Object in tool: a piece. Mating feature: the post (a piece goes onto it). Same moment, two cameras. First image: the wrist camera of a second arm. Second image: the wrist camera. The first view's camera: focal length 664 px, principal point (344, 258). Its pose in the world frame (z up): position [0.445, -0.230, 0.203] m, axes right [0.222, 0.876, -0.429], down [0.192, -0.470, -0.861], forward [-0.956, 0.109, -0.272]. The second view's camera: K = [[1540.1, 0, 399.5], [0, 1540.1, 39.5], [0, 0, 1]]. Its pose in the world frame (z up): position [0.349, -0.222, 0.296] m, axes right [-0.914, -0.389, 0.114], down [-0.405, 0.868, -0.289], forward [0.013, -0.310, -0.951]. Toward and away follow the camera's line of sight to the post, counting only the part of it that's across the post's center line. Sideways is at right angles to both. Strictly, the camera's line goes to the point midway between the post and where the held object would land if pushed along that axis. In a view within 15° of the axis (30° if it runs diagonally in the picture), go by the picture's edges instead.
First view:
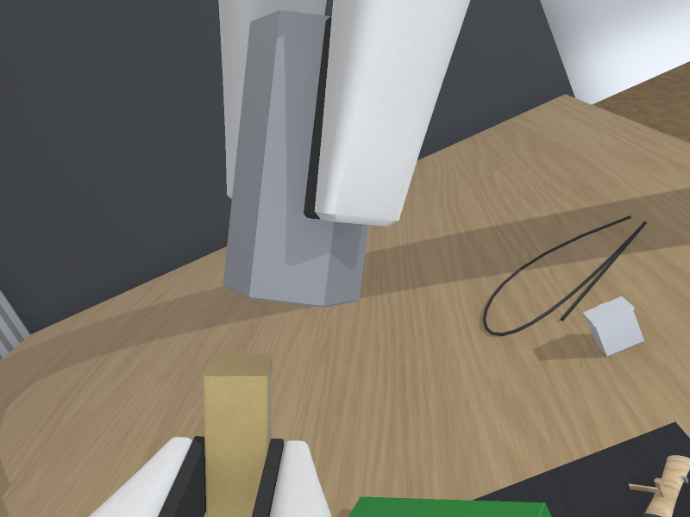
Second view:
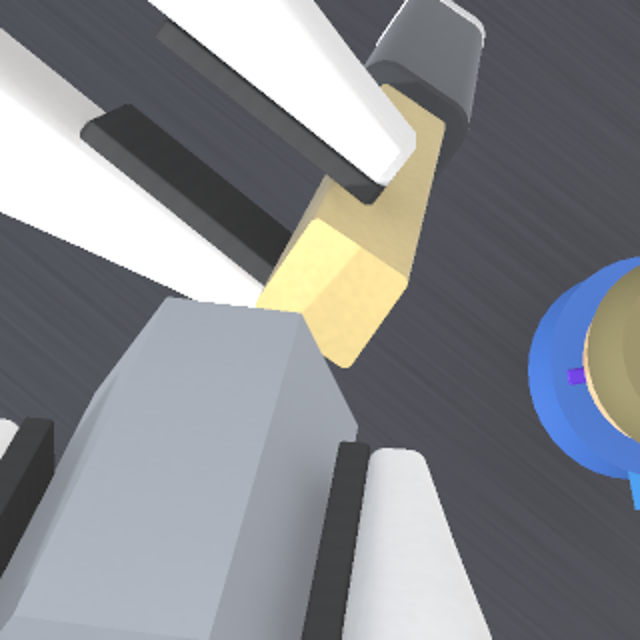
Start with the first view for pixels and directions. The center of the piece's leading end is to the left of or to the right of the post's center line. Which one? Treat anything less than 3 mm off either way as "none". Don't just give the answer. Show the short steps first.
Leading end at (291, 293), post at (238, 364)
Gap along the axis ≈ 11.9 mm
Pushed straight on, it lands at (290, 370)
Its miss has a component of 51.9 px to the right
Scale that way ≈ 6.66 px/mm
Offset = 51.9 / 6.66 = 7.8 mm
So: Right
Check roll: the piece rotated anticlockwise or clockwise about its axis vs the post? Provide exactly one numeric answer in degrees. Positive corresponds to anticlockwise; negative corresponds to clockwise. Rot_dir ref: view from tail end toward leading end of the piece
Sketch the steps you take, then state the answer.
Across its leading end, its midline runs from (244, 283) to (342, 304)
Matched to the post, that would run from (231, 286) to (349, 300)
So it's rolled about 32° clockwise
So: -32
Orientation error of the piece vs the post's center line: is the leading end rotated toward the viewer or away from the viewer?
Toward
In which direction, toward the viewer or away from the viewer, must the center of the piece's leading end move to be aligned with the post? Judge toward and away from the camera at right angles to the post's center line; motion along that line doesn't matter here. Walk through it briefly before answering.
The first view: leading end at (291, 293), post at (238, 364)
The second view: leading end at (226, 407), post at (331, 294)
Let g be the gap along the axis, d the offset away from the first view's camera, and s the offset to the right in the first view
s ≈ 7.8 mm
In the first view it looks 10.0 mm out along the axis: 0.94 g + 0.34 d - 0.01 s = 10.0
In the second view it looks -4.2 mm across the axis (right is positive): 0.99 d - 0.14 s = -4.2
Solving: g = 11.9 mm, d = -3.1 mm
So: Away
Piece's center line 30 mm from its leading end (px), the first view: (314, 85)
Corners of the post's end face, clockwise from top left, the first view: (212, 354), (272, 354), (267, 376), (202, 376)
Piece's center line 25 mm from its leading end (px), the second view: (154, 616)
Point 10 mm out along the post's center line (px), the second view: (315, 334)
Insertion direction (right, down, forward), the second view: [0.08, -0.14, 0.99]
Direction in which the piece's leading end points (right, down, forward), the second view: [0.06, -0.27, 0.96]
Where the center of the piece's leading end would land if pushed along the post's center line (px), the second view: (253, 353)
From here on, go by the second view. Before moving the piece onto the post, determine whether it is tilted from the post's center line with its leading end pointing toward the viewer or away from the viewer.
Toward
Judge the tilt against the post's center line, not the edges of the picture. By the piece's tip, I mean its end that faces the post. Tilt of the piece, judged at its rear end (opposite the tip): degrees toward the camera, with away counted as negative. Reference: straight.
-7°
